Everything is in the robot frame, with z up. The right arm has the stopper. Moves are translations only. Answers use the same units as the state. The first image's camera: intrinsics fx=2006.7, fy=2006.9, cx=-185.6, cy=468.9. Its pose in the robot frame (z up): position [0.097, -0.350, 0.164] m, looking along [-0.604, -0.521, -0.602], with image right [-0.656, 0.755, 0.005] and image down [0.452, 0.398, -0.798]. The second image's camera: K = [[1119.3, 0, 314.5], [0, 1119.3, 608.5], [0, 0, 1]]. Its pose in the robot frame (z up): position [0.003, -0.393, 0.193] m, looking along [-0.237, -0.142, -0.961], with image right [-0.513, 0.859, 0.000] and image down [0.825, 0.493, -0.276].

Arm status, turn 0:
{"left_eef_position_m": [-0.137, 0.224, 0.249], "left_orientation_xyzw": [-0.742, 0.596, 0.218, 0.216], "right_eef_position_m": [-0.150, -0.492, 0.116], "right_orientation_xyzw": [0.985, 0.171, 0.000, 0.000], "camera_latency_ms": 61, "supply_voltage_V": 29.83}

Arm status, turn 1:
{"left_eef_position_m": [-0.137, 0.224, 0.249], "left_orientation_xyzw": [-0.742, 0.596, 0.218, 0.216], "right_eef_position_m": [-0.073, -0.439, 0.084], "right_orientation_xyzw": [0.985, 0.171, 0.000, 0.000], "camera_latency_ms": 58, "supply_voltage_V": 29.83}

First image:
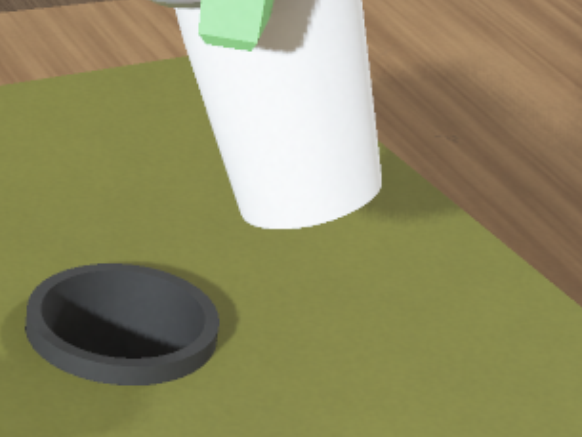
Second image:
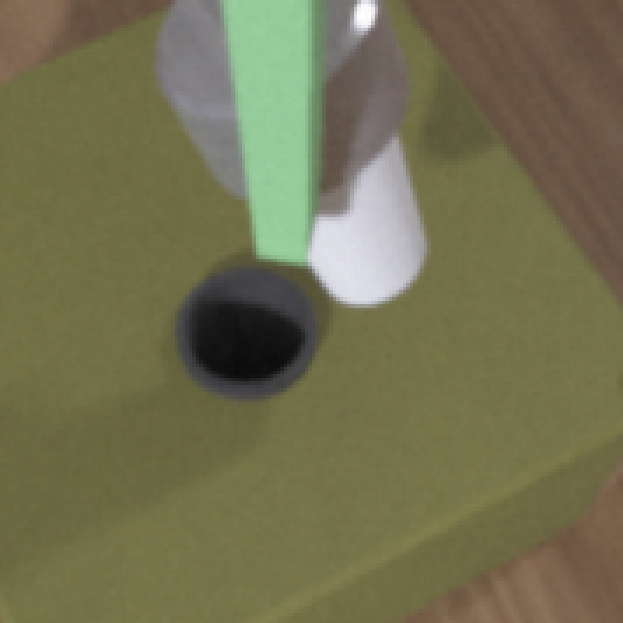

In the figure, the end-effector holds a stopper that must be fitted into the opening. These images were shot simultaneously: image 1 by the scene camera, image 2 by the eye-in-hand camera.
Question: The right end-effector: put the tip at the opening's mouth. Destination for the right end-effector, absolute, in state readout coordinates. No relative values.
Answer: [-0.062, -0.453, 0.069]
